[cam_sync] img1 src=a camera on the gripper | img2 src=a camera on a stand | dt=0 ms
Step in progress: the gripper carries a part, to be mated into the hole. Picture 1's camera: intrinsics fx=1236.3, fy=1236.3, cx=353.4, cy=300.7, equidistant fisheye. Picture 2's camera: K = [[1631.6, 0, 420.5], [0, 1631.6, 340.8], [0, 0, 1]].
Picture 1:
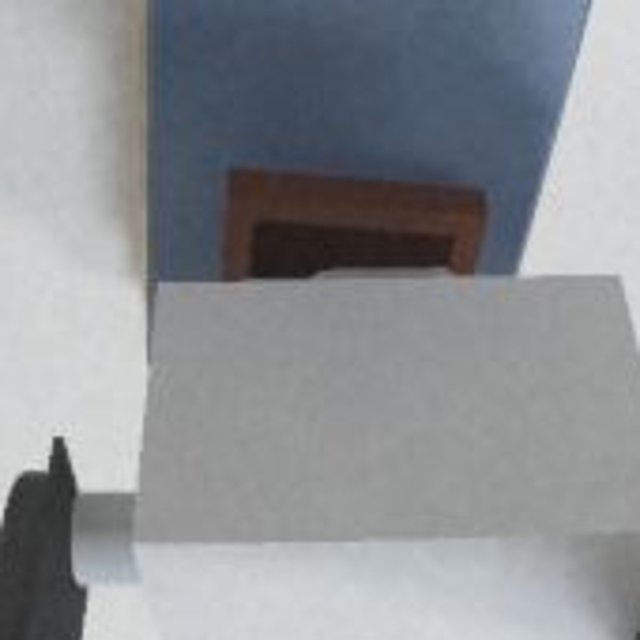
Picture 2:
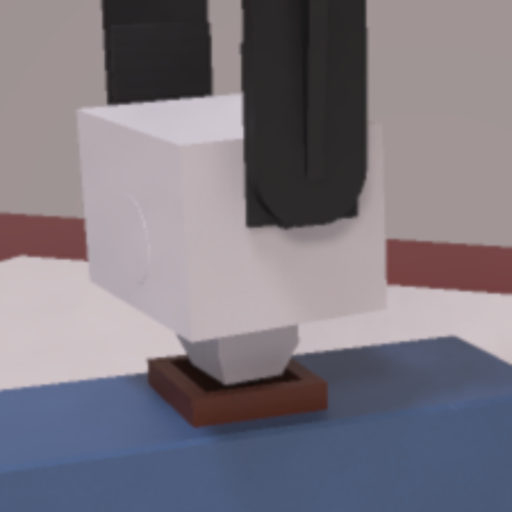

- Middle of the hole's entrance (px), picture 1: (346, 283)
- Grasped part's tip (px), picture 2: (236, 368)
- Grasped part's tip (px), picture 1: (382, 300)

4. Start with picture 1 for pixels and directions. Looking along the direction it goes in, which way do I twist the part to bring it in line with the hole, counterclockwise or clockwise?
Twist it 6° clockwise.

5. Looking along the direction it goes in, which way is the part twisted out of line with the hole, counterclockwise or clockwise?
It's twisted 6° counterclockwise out of line.
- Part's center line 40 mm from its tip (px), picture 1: (398, 569)

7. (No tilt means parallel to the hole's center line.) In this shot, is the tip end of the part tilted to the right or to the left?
It's tilted to the left.
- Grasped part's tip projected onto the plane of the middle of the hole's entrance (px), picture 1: (382, 291)

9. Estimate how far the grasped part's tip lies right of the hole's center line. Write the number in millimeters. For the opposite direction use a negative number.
4.6

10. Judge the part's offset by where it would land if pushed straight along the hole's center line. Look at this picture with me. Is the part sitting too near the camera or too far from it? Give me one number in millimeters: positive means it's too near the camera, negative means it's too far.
-1.7 mm

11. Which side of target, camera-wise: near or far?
Far.
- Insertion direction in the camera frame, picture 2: [0.01, 0.97, 0.25]
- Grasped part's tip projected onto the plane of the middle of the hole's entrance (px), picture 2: (236, 376)
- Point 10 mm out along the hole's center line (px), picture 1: (346, 340)
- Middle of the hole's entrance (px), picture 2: (234, 370)

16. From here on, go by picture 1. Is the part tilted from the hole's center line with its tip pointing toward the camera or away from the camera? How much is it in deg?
Toward, 1°
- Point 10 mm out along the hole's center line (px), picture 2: (232, 319)
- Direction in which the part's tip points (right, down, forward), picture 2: [0.02, 0.96, 0.28]

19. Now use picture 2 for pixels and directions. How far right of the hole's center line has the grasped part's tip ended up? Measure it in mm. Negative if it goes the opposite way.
0.4
